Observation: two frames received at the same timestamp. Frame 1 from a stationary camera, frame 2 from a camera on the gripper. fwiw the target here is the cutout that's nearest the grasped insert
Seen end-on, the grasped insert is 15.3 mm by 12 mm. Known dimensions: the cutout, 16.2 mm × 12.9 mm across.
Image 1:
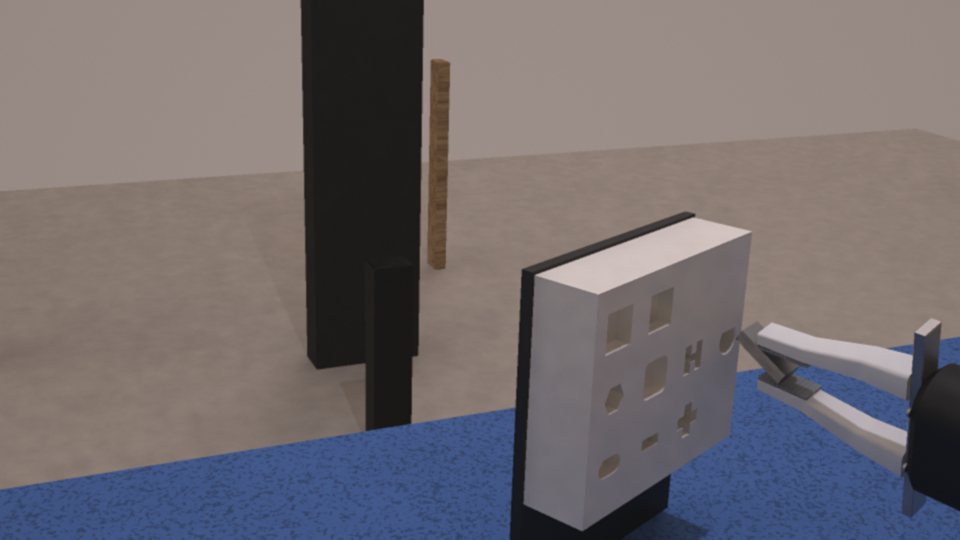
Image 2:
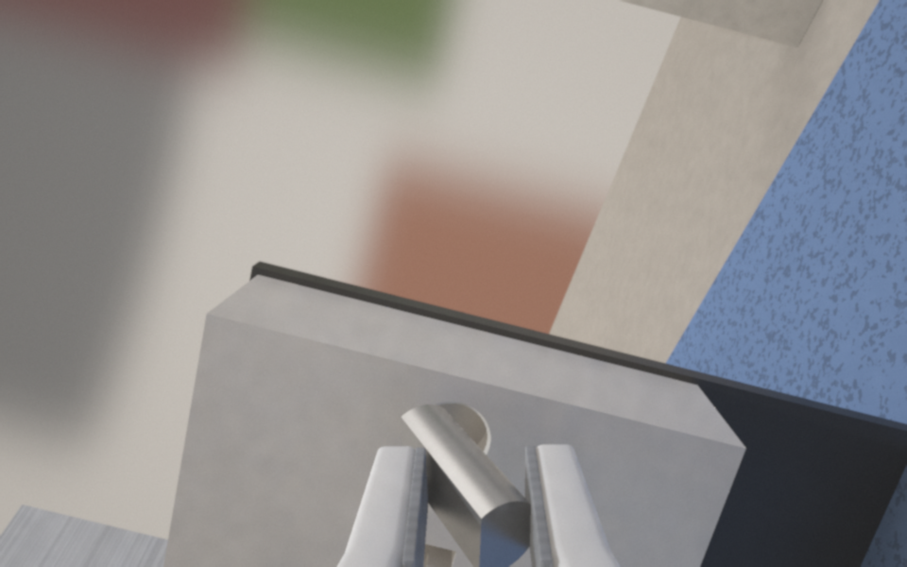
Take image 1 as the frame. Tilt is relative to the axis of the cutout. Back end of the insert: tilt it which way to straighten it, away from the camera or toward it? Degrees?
Toward the camera, 11.7°
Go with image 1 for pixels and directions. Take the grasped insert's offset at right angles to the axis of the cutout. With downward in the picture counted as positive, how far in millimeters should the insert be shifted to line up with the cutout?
+7.8 mm
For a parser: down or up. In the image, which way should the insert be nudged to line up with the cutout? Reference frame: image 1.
down
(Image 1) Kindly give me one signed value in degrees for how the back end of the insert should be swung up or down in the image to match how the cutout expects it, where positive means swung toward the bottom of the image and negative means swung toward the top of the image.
-29.8°
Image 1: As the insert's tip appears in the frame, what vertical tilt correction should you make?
Tip tilted down
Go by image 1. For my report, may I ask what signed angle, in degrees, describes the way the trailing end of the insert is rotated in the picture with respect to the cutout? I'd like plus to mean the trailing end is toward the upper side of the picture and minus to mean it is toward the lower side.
-29.8°
